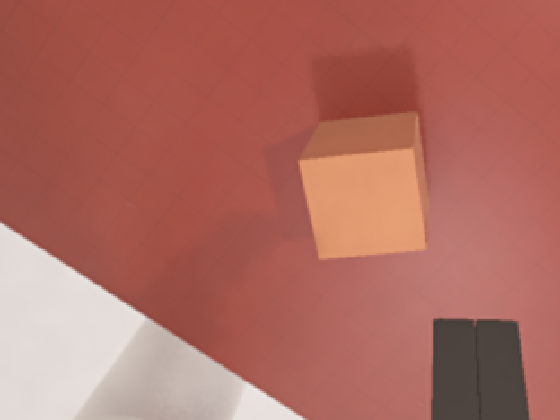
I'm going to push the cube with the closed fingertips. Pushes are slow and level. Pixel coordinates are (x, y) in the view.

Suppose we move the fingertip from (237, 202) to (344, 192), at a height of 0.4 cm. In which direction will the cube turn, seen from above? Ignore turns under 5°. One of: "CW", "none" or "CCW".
CCW
